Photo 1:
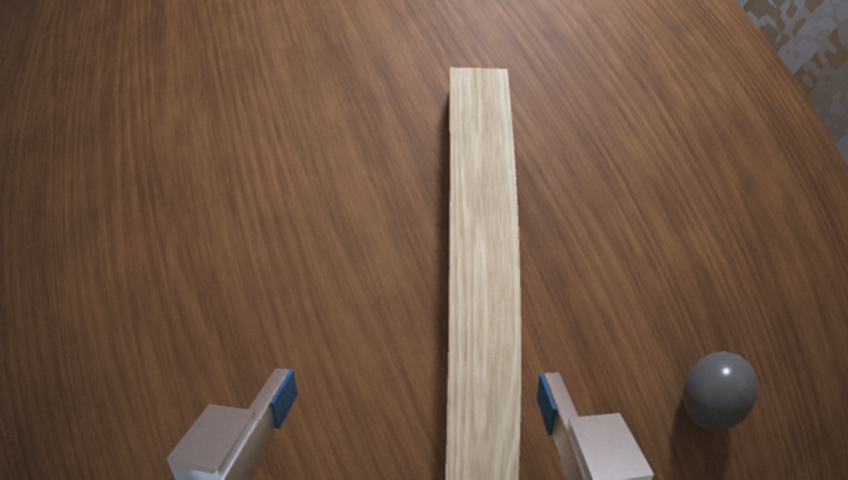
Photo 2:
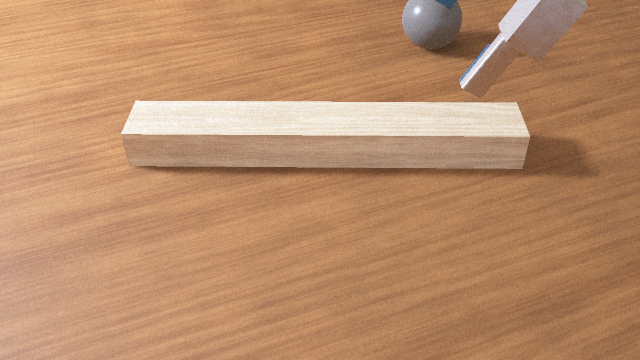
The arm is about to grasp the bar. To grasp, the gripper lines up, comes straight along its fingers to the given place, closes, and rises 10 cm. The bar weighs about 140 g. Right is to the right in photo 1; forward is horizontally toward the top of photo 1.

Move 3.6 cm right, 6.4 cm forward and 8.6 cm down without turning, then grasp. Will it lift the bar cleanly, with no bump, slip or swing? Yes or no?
Yes

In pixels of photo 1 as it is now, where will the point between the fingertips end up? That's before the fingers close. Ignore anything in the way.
(485, 266)

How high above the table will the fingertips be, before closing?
1.0 cm

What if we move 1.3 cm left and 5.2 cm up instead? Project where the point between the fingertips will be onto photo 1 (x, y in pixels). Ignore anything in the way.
(348, 397)

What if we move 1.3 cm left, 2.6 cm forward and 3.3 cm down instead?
(389, 324)

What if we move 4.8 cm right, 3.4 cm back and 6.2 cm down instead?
(517, 444)

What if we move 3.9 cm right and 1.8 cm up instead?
(531, 388)

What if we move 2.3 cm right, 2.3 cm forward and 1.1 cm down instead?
(475, 326)

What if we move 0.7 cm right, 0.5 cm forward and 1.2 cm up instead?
(432, 376)

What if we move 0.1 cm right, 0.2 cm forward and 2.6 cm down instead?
(421, 378)

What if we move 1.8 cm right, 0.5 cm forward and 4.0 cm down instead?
(459, 371)
